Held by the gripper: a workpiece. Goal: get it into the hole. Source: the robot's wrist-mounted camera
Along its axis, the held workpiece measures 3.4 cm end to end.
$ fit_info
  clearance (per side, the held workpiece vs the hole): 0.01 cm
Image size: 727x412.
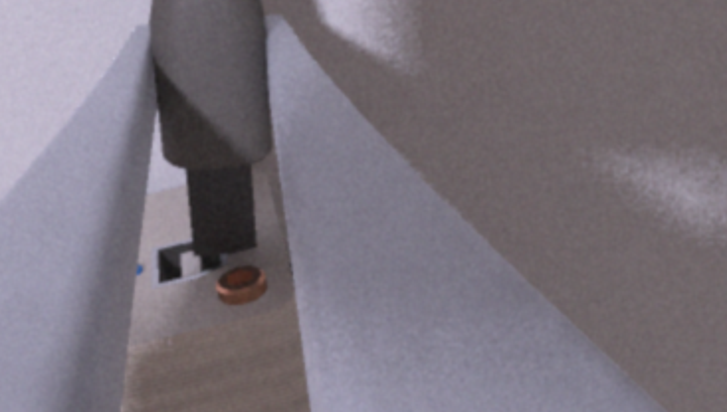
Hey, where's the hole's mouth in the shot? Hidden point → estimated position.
[189, 259]
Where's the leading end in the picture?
[225, 238]
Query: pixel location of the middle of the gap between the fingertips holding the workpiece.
[211, 46]
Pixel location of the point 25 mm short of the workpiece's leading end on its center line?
[208, 35]
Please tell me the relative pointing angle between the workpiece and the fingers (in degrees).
90.0°
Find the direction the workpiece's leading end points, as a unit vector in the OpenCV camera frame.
[0.07, 0.94, 0.34]
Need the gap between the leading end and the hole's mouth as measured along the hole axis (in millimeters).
2.1 mm
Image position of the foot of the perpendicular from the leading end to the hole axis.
[184, 243]
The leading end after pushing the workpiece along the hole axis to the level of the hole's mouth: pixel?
[229, 254]
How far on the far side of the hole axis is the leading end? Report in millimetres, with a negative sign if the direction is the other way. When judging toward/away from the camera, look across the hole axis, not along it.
-1.6
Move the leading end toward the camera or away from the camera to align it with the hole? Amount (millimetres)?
Away, 1.6 mm
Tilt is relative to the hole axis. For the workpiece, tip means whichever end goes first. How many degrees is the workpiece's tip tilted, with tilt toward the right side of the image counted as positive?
-9.1°
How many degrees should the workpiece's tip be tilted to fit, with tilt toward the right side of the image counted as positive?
9.1°
